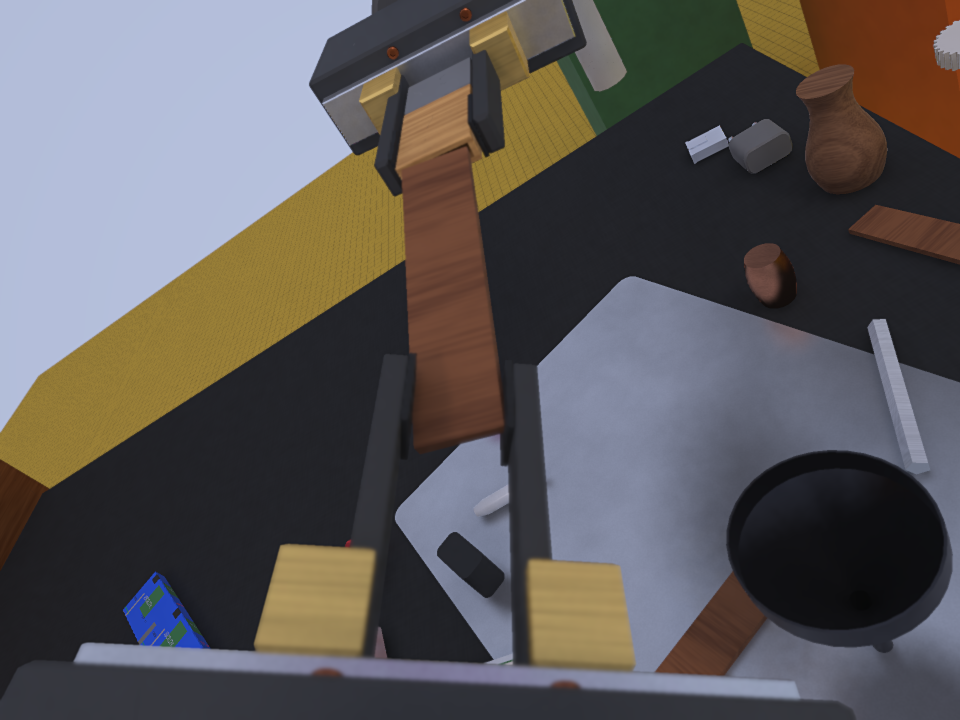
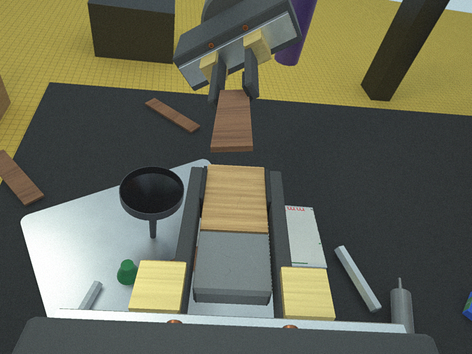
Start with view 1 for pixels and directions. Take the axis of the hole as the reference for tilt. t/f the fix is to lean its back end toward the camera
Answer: true
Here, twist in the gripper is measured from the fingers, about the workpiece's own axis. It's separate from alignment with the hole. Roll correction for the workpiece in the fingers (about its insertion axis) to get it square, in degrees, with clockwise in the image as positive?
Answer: 24°
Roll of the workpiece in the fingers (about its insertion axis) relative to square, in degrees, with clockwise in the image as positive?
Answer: -24°
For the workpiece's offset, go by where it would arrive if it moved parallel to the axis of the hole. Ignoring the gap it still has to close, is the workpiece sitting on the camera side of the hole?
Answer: Yes
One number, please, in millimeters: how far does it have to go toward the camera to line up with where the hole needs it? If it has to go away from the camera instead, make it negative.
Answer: -6.7 mm
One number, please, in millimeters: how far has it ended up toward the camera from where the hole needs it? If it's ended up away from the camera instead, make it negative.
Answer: +6.7 mm
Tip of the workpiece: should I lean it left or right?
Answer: Right.
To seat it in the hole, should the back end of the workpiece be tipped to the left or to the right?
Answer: left
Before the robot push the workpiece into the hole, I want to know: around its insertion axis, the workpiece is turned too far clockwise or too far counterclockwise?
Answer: Too far clockwise
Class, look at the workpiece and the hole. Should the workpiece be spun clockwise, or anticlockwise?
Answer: anticlockwise
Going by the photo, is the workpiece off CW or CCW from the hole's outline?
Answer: It's off 5° CW.
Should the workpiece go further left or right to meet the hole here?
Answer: right
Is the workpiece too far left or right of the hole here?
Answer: left
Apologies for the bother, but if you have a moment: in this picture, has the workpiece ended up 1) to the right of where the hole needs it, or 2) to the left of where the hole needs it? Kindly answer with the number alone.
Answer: 2
